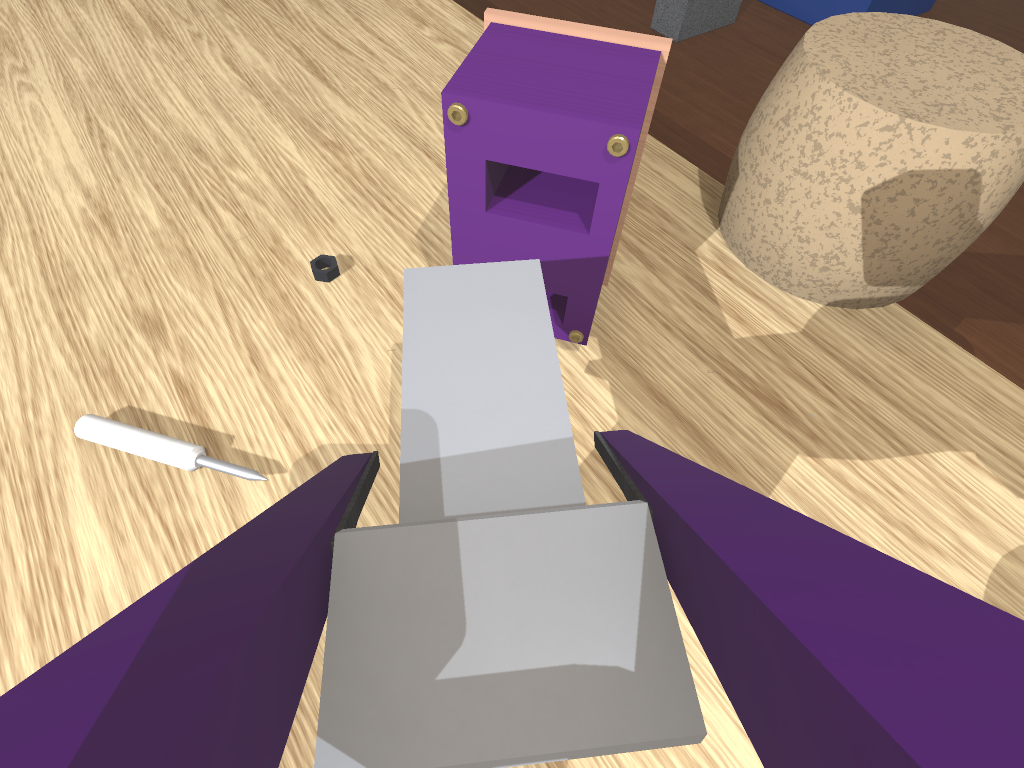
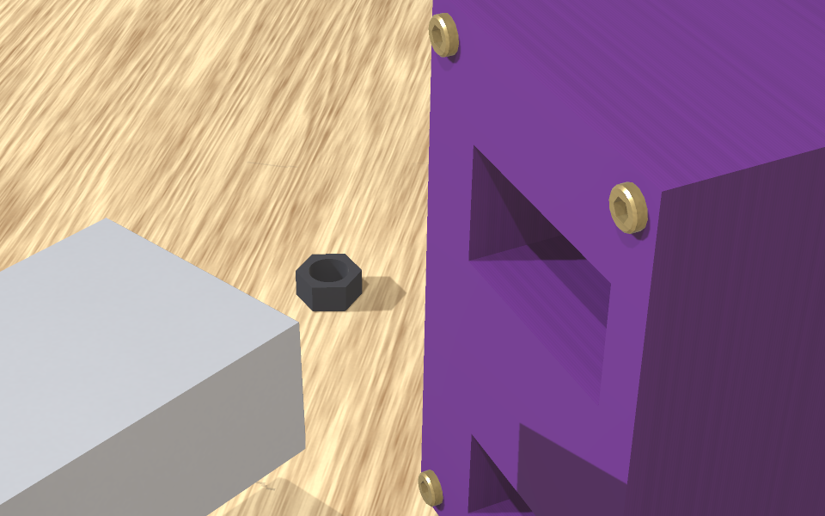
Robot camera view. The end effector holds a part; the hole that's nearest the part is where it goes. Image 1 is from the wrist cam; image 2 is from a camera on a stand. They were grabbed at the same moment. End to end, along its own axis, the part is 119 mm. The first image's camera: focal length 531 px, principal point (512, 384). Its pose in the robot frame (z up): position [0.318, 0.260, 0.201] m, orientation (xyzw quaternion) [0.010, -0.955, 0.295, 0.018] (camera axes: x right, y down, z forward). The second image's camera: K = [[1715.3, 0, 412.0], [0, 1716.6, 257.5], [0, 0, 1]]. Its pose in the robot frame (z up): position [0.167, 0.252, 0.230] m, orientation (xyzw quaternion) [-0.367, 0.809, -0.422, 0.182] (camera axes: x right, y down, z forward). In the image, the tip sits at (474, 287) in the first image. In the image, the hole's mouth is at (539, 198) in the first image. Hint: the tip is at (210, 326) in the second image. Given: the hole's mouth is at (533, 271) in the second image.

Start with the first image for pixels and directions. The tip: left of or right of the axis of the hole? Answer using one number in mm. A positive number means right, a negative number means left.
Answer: -8.0

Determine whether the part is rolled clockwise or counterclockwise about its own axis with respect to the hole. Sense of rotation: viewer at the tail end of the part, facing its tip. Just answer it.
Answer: counterclockwise

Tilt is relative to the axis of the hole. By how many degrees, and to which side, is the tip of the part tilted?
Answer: 21° to the left

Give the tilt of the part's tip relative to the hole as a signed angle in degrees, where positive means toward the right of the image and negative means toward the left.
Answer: -21°

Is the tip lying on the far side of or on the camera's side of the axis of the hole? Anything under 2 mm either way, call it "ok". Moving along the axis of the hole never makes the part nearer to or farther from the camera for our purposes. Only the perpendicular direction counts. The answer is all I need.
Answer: far side

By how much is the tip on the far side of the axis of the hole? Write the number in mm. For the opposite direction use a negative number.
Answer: 3.0
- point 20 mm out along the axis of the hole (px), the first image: (524, 234)
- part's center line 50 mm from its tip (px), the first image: (486, 429)
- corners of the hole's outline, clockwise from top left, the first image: (485, 159), (599, 183), (589, 235), (485, 212)
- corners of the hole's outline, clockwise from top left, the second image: (473, 144), (611, 283), (598, 406), (468, 261)
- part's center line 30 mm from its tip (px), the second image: (37, 428)
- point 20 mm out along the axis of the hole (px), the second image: (411, 306)
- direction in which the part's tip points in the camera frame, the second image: [0.67, -0.41, 0.62]
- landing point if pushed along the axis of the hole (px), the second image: (505, 245)
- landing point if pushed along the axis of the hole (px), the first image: (515, 195)
